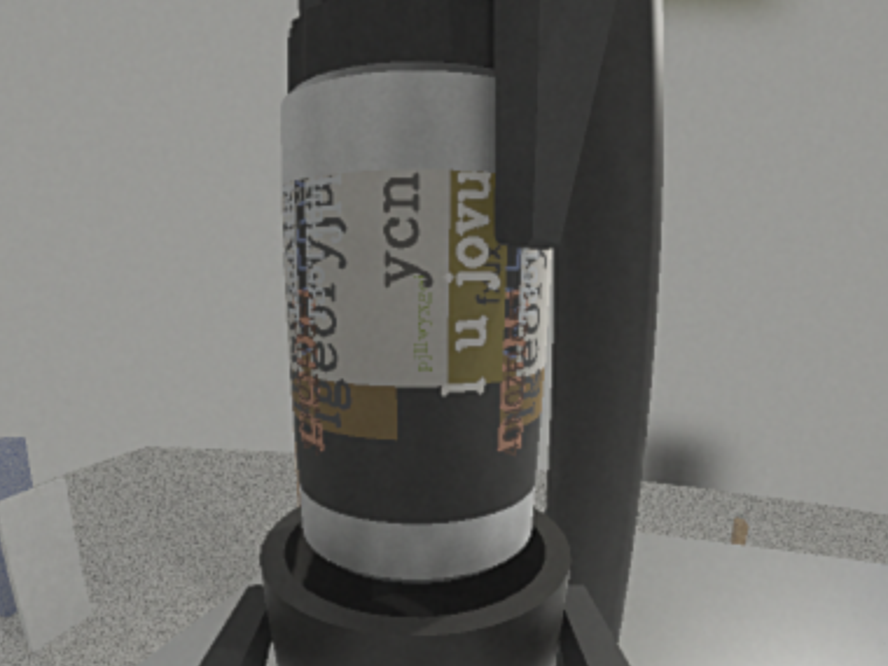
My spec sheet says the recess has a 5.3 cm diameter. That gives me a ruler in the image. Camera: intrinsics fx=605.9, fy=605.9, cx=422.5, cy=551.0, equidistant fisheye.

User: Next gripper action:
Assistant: It's lined up and straight, so slide it straight in.
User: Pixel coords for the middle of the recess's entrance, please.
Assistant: x=415, y=540
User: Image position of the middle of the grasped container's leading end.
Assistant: x=417, y=527
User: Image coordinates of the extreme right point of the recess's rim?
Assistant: x=543, y=540
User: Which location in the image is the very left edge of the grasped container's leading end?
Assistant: x=315, y=527
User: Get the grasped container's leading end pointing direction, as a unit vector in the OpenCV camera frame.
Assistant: [0.00, 0.87, 0.50]
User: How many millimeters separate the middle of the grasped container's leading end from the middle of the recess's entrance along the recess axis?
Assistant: 3.0 mm
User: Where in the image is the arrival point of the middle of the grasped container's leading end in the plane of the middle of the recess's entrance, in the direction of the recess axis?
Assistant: x=417, y=540
